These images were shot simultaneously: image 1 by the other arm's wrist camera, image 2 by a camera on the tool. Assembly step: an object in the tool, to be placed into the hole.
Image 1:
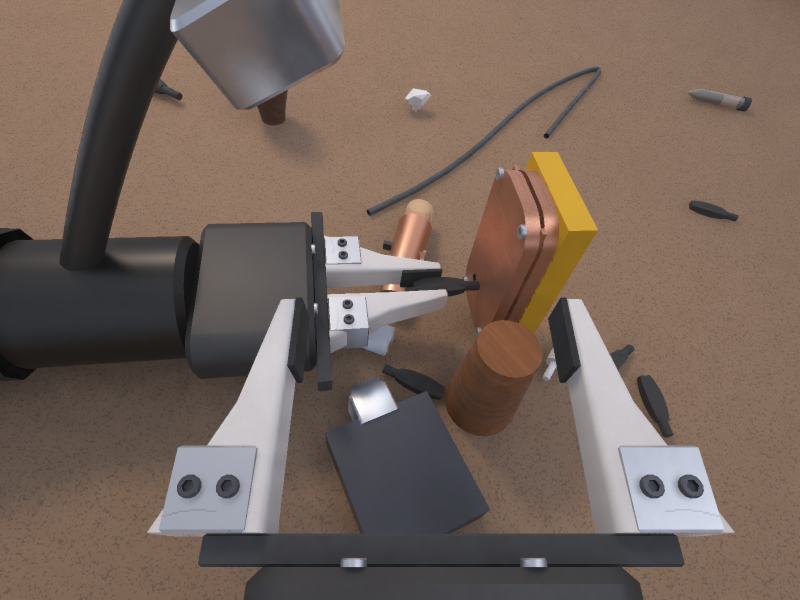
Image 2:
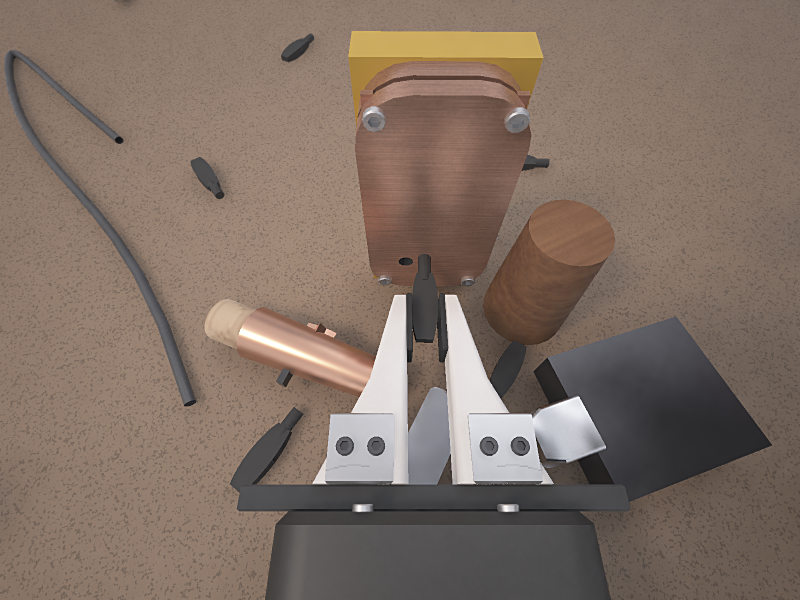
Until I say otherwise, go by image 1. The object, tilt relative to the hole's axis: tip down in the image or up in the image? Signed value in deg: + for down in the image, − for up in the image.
0
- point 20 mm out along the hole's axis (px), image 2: (405,309)
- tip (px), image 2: (424,257)
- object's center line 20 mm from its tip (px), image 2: (424,306)
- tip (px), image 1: (478,285)
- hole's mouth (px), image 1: (474,278)
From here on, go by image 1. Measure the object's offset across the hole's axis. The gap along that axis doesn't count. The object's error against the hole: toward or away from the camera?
Toward
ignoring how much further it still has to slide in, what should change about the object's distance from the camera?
make it farther
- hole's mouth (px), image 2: (405,261)
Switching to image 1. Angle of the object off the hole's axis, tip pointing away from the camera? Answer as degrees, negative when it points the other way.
-2
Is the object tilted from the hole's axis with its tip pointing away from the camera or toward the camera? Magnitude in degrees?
toward, 2 degrees
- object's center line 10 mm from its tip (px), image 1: (458,286)
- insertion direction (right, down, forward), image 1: [0.99, -0.05, 0.15]
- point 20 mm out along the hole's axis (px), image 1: (436,280)
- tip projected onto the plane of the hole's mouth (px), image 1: (478,285)
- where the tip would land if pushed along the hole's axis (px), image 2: (424,257)
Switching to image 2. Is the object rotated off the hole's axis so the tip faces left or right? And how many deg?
right, 1 degree
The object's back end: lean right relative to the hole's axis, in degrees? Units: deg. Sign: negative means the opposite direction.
-1
